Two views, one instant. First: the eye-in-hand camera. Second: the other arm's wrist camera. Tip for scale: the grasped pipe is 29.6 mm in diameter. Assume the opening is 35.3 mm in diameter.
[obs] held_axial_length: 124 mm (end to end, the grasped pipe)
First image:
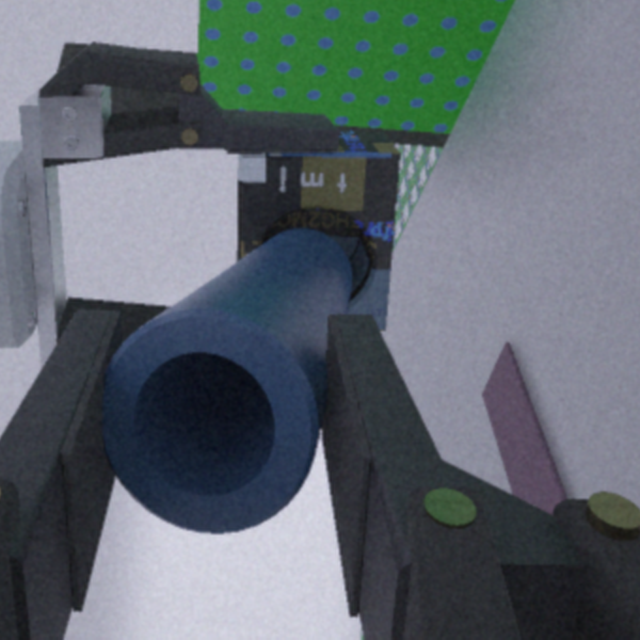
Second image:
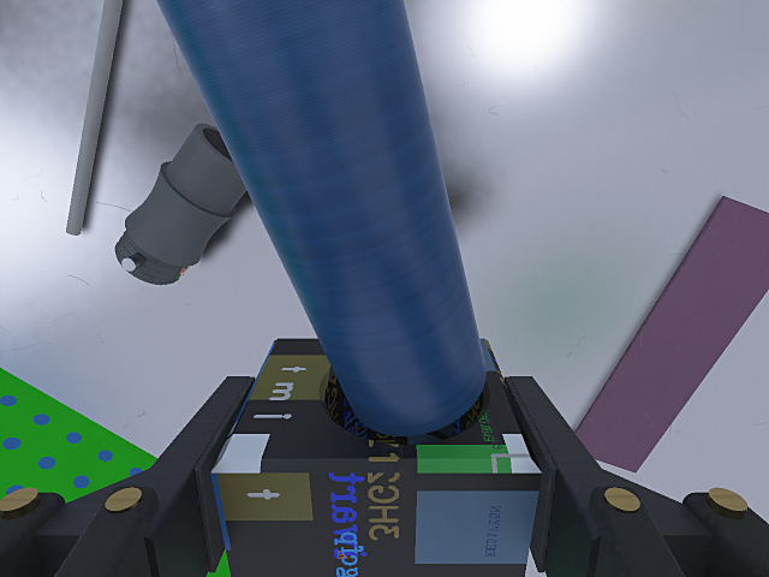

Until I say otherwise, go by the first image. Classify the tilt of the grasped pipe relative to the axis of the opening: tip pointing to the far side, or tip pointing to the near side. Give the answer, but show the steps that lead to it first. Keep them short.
Tip at (302, 277)
50 mm back along its center line: (280, 310)
If it were straight, that would be at (318, 369)
The difference has a component of 58.6 px to the near side
At about 3.83 px/mm, that's 58.6 / 3.83 = 15.3 mm
Its tail end leans asin(15.3 / 50) = 18° that way, so its tip points to the far side
Answer: Far side

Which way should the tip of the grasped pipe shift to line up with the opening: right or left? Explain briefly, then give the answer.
Tip at (302, 277), opening at (315, 263)
Gap along the axis ≈ 5.0 mm
Pushed straight in, it lands at (301, 270)
Its miss has a component of 15.3 px left
Scale that way ≈ 3.28 px/mm
Offset = 15.3 / 3.28 = 4.7 mm
Answer: Right

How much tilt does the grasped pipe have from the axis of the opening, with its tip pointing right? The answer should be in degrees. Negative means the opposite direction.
7

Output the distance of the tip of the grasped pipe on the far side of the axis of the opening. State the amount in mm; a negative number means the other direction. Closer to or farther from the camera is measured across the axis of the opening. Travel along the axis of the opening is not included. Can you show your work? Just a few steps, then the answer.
The first image: tip at (302, 277), opening at (315, 263)
The second image: tip at (415, 377), opening at (403, 385)
Let g be the gap along the axis, d the offset away from the first image's camera, and s the offset to the right in the first image
s ≈ -4.7 mm
In the first image it looks 3.2 mm out along the axis: 0.42 g + 0.91 d + 0.02 s = 3.2
In the second image it looks 1.8 mm out along the axis: 0.82 g + 0.15 d + 0.55 s = 1.8
Solving: g = 5.1 mm, d = 1.3 mm
Answer: 1.3
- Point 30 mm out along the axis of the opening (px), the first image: (325, 310)
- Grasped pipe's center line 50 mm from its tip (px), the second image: (336, 148)
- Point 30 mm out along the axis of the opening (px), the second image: (405, 258)
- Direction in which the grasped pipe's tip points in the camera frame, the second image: [0.27, 0.80, 0.53]
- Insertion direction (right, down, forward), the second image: [0.00, 0.92, 0.38]
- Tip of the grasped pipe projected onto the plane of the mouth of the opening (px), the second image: (415, 397)
